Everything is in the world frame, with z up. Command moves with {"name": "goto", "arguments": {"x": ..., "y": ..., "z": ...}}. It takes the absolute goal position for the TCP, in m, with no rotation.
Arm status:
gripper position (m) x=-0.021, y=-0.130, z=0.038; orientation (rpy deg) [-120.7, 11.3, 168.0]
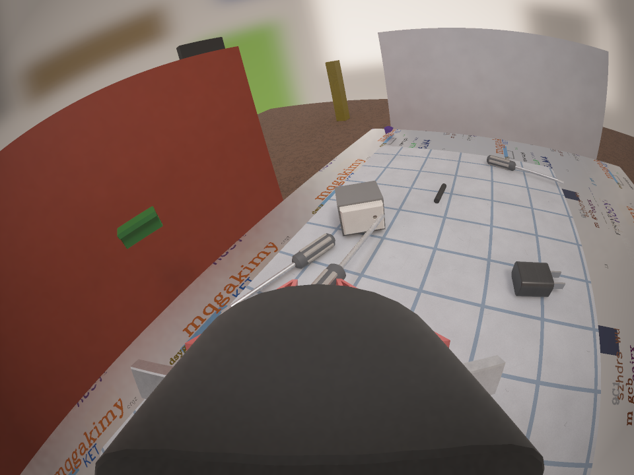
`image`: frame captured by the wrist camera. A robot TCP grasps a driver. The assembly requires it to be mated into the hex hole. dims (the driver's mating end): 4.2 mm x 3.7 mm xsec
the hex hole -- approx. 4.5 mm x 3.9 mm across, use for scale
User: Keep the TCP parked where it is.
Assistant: {"name": "goto", "arguments": {"x": -0.021, "y": -0.130, "z": 0.038}}
